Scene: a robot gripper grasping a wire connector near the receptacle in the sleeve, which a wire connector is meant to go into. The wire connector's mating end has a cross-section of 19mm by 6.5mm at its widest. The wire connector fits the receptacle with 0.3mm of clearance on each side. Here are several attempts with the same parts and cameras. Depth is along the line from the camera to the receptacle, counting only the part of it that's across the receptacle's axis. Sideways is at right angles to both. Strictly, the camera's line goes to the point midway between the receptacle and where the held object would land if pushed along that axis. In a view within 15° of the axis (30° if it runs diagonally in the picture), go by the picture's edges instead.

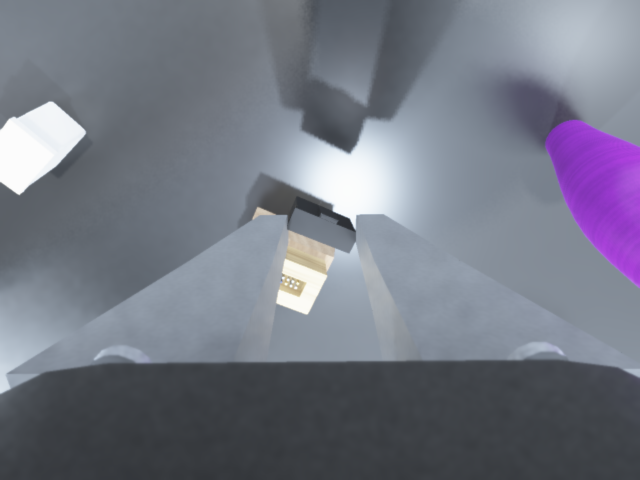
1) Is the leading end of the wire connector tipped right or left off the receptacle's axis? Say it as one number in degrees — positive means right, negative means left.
-2
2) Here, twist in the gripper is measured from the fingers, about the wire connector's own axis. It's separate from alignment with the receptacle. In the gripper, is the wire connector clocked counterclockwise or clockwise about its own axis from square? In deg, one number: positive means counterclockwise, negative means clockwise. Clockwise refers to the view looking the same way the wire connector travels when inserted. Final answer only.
-25
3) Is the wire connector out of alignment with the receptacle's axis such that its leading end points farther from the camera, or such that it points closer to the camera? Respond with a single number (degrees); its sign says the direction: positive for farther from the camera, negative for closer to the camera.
-1
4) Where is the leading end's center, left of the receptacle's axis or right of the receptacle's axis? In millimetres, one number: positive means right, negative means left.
12.6
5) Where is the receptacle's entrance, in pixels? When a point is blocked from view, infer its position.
(279, 281)
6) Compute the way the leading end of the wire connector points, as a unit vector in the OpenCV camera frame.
[-0.08, -0.37, 0.92]

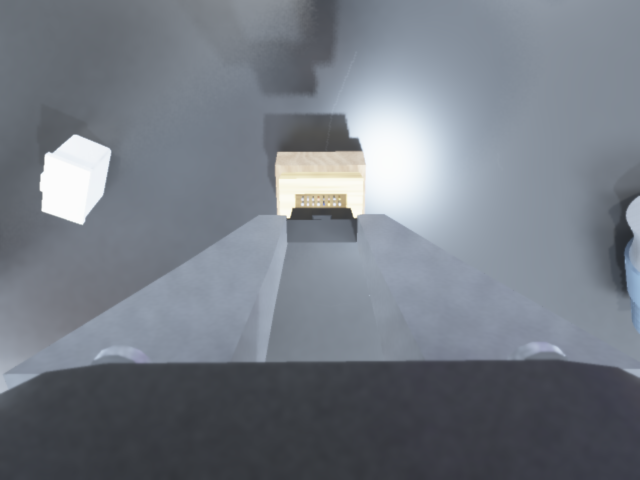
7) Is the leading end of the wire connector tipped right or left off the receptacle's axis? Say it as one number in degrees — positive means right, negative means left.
0
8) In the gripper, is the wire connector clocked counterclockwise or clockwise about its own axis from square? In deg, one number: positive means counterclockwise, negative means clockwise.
0
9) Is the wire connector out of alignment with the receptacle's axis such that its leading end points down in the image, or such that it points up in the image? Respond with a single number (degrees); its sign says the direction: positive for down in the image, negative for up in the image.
0
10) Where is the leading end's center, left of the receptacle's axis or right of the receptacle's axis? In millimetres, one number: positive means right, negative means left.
0.0
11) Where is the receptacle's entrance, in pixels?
(321, 202)
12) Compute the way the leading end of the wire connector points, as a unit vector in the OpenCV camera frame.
[-0.01, -0.34, 0.94]

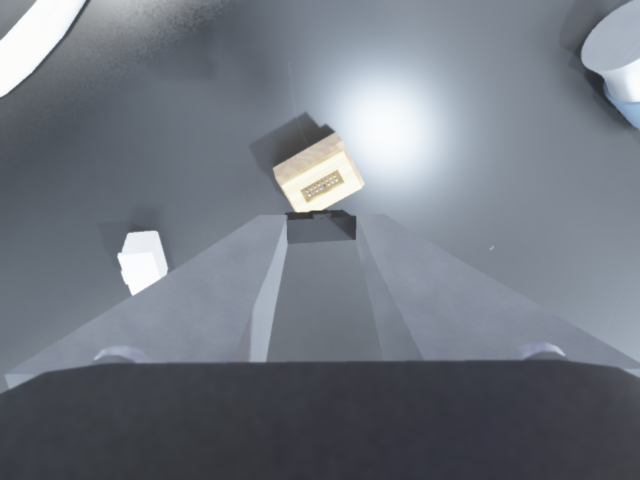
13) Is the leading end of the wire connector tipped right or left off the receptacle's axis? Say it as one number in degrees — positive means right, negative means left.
-8
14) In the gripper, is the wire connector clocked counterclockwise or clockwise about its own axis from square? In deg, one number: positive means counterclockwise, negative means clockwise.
1
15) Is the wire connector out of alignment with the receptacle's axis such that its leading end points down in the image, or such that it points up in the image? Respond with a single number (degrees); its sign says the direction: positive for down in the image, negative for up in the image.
5
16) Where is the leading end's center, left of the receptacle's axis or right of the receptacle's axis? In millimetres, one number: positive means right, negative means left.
-5.1
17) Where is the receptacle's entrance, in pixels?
(322, 186)
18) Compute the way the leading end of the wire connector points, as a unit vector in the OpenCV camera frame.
[-0.19, -0.23, 0.96]

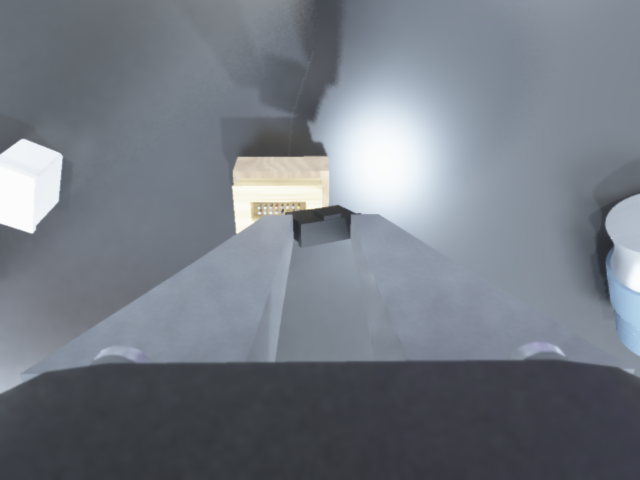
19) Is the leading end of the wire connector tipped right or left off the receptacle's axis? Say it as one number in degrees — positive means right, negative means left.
-26
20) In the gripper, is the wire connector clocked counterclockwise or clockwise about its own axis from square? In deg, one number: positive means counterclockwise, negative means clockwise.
0
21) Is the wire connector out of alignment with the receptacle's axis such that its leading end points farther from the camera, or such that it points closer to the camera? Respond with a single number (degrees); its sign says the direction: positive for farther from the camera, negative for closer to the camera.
6
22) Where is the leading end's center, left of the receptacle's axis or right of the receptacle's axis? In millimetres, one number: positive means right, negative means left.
11.6
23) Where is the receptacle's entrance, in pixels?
(278, 211)
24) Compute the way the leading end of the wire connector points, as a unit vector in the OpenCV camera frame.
[-0.45, -0.30, 0.84]

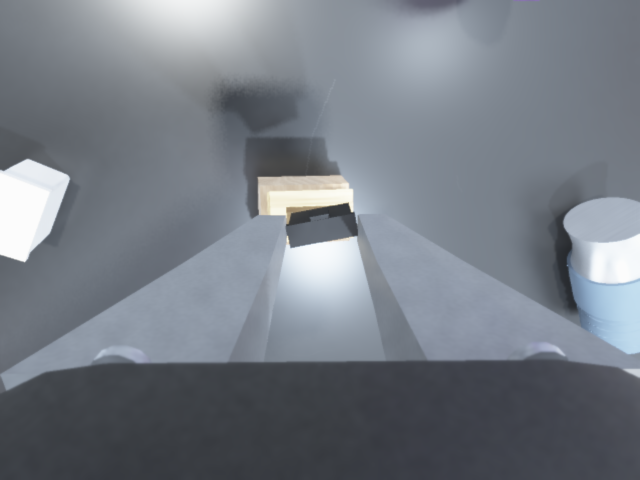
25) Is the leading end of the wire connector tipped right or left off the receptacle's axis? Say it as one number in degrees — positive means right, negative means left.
12
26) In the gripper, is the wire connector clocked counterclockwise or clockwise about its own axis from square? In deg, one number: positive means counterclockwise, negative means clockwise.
11
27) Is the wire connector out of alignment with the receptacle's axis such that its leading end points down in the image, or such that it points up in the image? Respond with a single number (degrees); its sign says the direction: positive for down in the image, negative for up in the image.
-15
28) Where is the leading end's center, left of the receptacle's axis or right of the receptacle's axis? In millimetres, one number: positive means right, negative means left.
-0.1
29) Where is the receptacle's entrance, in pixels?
(312, 215)
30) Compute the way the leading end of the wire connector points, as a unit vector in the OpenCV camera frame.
[-0.01, -0.34, 0.94]

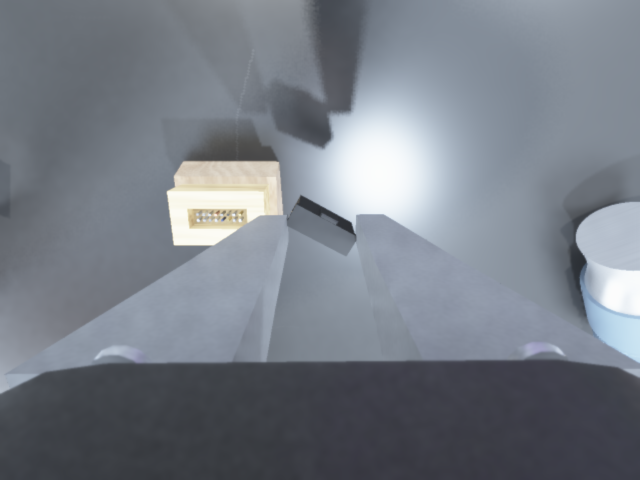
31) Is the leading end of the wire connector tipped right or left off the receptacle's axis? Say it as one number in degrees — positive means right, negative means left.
-1
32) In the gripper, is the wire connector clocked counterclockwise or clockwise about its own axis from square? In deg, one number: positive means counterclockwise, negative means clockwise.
-30
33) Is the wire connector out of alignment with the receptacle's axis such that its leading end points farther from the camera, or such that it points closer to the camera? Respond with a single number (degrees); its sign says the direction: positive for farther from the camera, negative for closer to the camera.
-1
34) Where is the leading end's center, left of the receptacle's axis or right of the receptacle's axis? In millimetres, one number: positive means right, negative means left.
29.9
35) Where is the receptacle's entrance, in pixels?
(217, 218)
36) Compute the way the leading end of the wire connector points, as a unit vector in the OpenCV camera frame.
[-0.01, -0.34, 0.94]

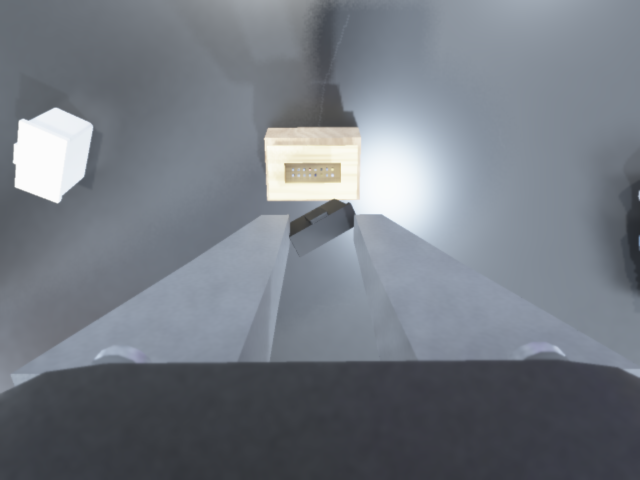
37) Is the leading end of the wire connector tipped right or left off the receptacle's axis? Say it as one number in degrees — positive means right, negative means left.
-16
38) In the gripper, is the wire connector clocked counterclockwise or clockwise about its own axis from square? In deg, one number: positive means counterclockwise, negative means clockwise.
26
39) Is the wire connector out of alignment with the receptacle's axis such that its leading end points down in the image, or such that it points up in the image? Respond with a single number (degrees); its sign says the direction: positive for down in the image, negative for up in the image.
1
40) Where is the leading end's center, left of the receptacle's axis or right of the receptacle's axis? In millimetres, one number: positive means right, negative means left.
0.2
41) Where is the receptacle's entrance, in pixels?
(312, 173)
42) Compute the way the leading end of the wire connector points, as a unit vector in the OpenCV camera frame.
[-0.28, -0.24, 0.93]

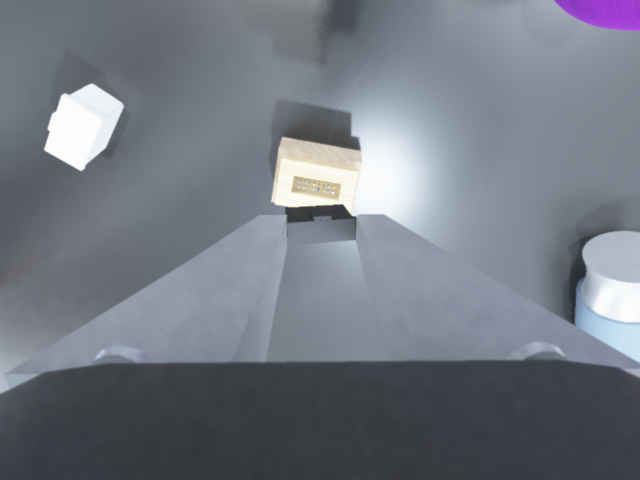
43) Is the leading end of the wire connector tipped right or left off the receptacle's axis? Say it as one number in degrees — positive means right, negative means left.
-10
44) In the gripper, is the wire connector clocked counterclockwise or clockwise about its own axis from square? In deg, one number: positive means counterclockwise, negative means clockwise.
-1
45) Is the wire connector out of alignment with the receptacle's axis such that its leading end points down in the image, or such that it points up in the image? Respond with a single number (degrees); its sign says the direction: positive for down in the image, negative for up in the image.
-6
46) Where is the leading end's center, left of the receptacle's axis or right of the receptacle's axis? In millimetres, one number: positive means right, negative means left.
-0.6
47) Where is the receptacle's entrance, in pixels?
(316, 188)
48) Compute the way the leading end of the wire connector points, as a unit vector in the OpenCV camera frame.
[-0.18, -0.41, 0.89]
